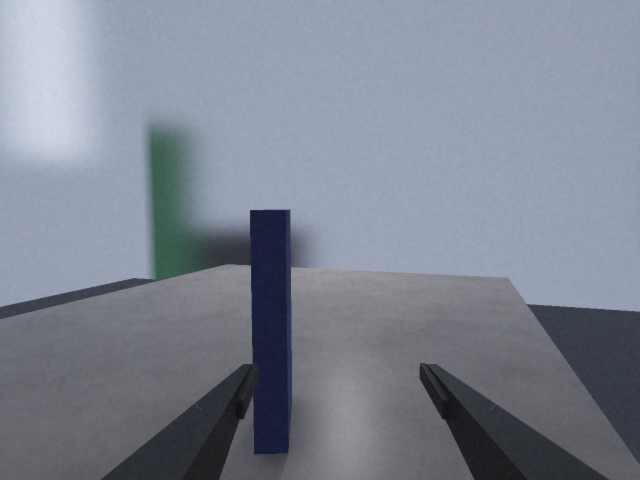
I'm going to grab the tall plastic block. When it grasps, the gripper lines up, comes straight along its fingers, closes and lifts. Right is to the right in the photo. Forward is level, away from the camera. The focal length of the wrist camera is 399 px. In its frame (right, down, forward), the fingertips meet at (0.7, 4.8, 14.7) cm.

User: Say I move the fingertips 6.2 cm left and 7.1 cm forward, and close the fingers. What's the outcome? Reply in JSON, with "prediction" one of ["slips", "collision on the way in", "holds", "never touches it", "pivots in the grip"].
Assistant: {"prediction": "collision on the way in"}

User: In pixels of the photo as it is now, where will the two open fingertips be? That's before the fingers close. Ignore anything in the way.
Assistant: (164, 318) and (272, 317)
